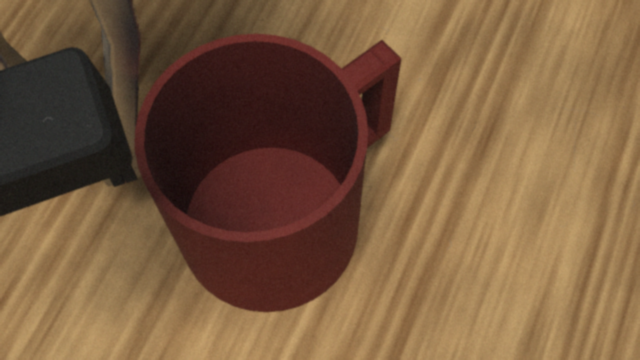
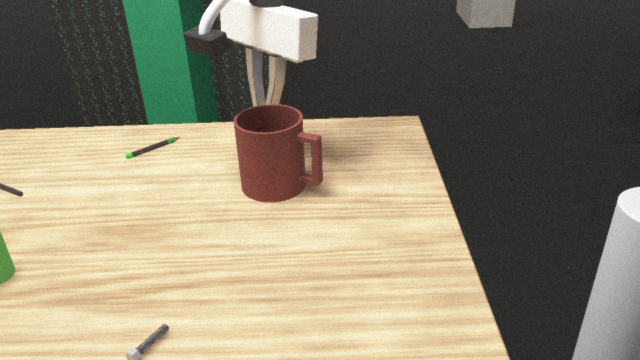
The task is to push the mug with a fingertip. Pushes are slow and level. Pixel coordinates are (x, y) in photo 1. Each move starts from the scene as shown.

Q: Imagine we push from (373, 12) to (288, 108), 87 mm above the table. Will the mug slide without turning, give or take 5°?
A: Yes

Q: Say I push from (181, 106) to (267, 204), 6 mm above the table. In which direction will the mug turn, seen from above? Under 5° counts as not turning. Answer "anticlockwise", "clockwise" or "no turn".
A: no turn

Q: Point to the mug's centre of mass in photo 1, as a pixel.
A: (273, 183)
